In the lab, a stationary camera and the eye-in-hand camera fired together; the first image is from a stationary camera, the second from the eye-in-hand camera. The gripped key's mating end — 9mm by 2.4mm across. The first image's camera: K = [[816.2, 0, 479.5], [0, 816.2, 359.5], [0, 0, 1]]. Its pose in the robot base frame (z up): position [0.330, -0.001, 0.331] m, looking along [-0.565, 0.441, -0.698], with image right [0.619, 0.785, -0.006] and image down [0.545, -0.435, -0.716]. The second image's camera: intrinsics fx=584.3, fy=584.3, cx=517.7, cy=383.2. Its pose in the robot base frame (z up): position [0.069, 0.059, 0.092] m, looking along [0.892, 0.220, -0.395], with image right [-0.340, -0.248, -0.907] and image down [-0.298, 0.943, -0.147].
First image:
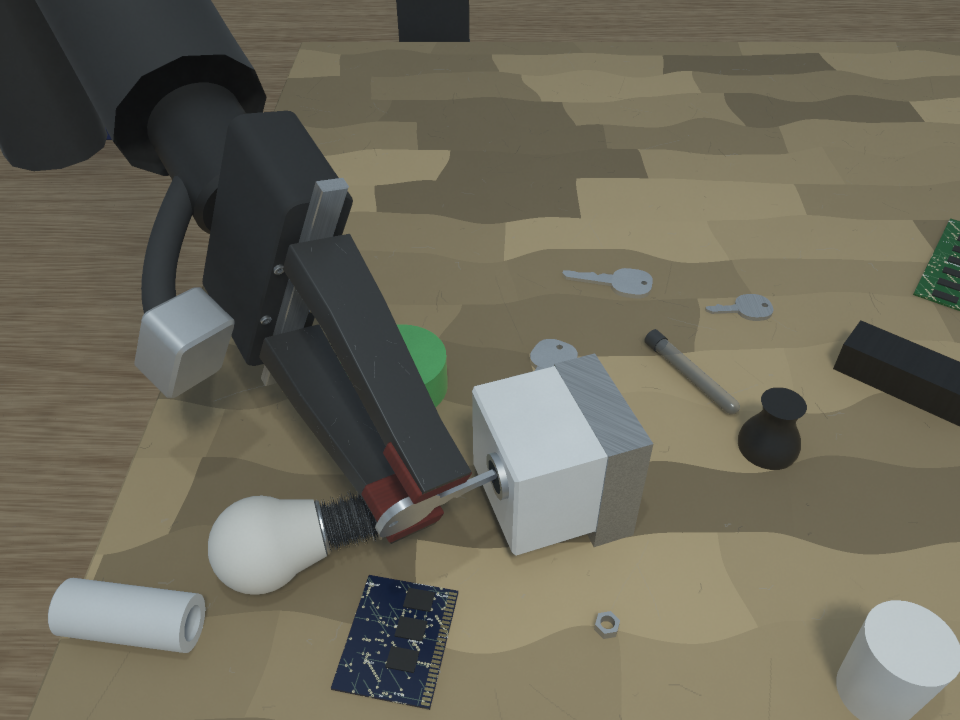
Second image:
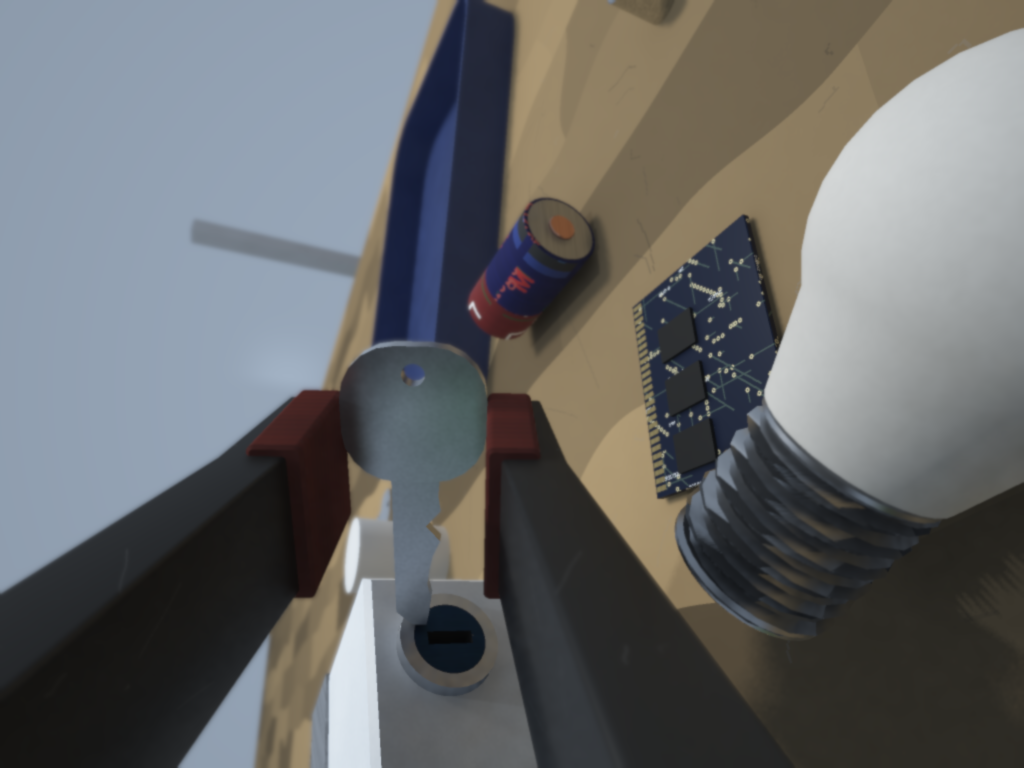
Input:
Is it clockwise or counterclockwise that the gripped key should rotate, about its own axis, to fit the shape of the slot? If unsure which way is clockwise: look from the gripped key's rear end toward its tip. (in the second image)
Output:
counterclockwise

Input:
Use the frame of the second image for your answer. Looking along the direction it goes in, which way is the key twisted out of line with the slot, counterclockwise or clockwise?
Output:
It's twisted 15° clockwise out of line.

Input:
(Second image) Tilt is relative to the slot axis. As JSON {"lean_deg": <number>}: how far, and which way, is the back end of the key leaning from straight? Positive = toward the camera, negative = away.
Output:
{"lean_deg": -9}

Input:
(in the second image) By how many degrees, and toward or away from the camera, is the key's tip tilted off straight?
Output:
9 degrees, toward the camera.

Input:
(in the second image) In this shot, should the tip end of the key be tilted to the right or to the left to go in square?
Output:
It should be tilted to the left.
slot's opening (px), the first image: (494, 477)
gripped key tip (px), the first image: (495, 474)
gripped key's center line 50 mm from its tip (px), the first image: (396, 517)
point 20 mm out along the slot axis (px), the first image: (449, 489)
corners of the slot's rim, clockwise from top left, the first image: (493, 467), (495, 472), (495, 486), (493, 481)
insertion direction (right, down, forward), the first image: [0.94, -0.23, 0.23]
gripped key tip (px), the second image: (420, 620)
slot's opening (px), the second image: (450, 637)
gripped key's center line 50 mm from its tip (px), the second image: (414, 384)
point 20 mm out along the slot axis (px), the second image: (481, 574)
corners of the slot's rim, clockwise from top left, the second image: (426, 631), (470, 630), (473, 643), (428, 644)
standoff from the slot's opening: 1 mm
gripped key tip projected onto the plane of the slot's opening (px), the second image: (419, 622)
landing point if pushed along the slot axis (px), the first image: (497, 474)

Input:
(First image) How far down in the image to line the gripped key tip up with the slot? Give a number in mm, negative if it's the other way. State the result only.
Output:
1

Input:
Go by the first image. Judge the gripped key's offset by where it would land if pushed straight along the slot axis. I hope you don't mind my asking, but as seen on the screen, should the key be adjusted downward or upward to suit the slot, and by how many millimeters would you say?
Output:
Downward, 1 mm

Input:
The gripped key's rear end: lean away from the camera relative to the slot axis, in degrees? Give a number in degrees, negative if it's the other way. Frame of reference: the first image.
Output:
-22

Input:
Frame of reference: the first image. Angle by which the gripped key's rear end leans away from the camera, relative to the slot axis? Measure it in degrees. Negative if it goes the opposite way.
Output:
-22
